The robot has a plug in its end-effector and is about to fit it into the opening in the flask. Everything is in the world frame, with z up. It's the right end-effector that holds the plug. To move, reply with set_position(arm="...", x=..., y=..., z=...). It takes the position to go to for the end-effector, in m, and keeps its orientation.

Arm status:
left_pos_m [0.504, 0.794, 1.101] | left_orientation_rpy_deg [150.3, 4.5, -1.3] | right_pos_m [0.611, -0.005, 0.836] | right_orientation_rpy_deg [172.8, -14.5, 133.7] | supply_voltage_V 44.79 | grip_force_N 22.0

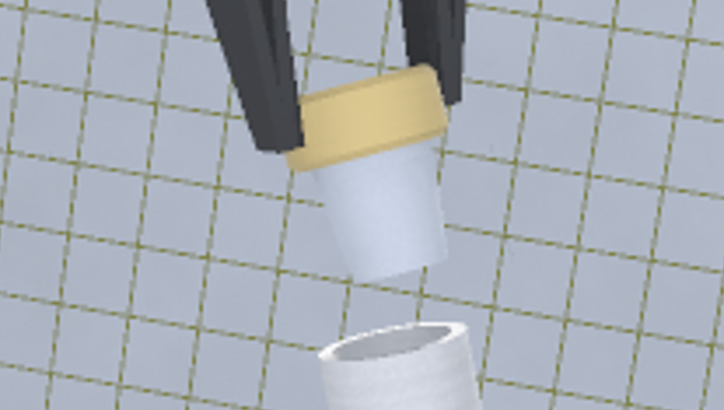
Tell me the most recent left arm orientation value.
[150.3, 4.5, -1.3]
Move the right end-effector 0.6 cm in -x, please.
set_position(arm="right", x=0.605, y=-0.005, z=0.836)
